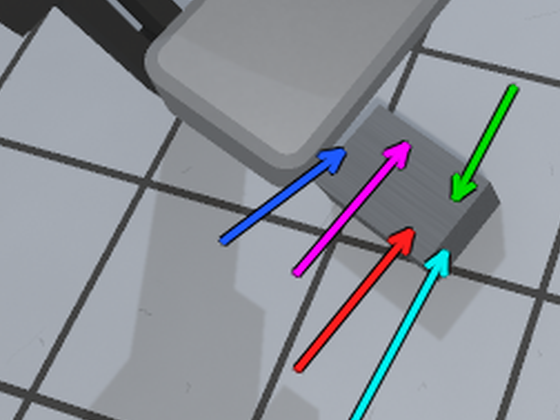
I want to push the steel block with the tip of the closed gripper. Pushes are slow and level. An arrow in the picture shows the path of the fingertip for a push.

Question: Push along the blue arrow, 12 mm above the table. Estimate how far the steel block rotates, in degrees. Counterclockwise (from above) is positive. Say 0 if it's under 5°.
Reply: -38
